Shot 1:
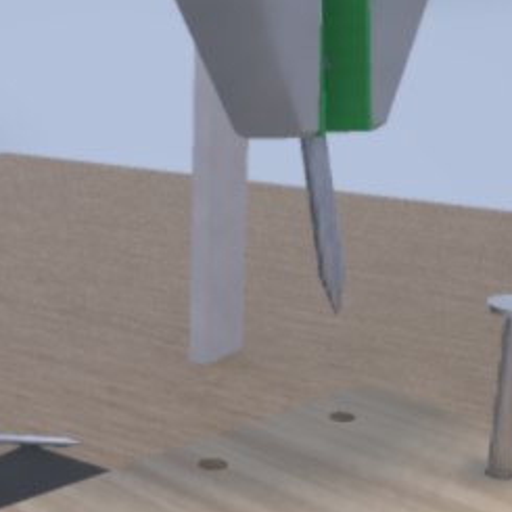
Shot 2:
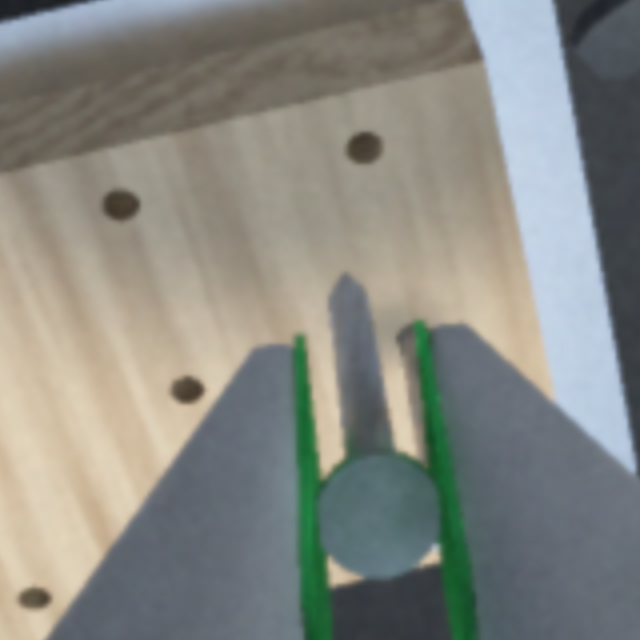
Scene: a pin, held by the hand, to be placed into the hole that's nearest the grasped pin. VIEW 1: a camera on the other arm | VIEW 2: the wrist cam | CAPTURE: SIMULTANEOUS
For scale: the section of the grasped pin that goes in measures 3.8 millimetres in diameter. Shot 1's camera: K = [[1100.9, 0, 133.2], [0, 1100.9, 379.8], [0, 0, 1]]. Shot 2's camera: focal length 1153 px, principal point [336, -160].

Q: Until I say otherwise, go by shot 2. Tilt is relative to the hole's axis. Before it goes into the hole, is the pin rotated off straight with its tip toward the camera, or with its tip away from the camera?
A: It's rotated with its tip away from the camera.
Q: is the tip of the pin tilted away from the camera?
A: yes
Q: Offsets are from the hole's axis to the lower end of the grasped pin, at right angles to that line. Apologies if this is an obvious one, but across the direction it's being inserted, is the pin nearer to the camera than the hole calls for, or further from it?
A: further
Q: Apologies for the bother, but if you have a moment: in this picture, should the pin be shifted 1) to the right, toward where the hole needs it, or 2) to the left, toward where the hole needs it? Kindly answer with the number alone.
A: 1
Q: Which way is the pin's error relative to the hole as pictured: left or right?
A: Left
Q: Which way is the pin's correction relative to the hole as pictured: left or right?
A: Right
